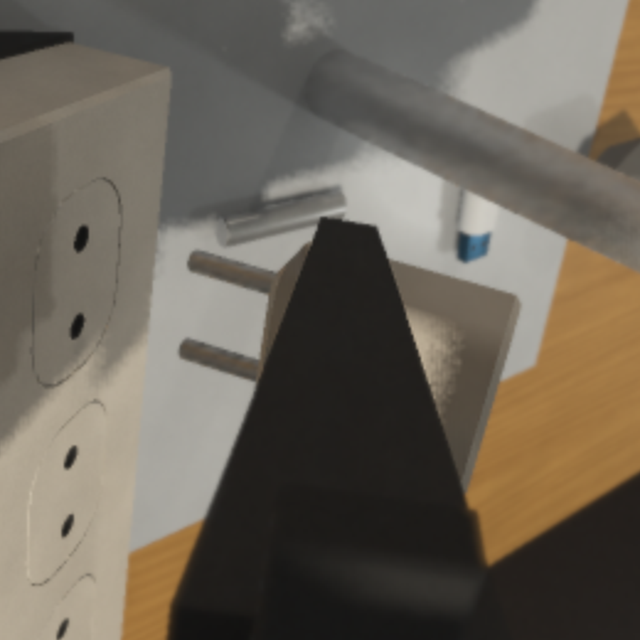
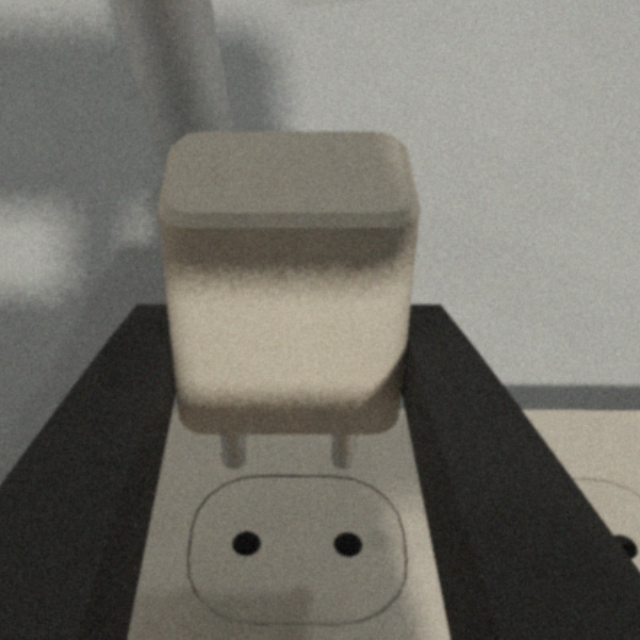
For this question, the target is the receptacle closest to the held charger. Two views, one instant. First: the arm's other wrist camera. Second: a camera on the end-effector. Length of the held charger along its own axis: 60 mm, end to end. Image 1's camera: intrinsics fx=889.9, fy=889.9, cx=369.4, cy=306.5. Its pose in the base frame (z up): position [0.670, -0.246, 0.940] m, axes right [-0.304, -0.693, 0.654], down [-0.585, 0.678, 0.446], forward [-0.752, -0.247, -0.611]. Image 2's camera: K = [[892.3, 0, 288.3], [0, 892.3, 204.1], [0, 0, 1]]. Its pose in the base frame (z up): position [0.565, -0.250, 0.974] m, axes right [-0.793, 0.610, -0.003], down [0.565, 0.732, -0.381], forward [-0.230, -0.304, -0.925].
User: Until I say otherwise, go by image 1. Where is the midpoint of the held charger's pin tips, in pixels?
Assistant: [186, 304]

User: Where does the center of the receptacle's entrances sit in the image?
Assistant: [79, 283]

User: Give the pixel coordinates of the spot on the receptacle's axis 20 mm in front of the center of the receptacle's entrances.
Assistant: [175, 311]

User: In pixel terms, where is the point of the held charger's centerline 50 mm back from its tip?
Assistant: [439, 381]

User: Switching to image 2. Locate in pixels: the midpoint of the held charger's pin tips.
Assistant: [288, 461]

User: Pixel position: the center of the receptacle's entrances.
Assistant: [297, 544]

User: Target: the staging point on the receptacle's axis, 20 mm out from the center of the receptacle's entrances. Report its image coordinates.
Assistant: [298, 471]

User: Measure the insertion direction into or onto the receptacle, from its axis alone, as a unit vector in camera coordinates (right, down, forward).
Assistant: [0.00, 0.84, 0.54]

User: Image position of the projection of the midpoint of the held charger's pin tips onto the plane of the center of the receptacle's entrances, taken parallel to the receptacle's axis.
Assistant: [288, 541]

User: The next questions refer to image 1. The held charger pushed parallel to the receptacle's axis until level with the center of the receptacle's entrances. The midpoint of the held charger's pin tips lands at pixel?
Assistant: [81, 275]

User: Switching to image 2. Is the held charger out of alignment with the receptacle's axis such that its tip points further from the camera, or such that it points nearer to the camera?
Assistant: further

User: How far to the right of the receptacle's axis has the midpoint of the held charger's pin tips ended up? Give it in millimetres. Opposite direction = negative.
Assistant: -1.6

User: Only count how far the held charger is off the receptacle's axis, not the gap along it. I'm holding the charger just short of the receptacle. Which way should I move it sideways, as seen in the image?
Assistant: Right.

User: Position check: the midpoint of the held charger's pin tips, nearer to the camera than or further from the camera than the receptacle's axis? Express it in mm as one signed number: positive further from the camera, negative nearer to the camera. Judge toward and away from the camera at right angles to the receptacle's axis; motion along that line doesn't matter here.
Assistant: 0.5
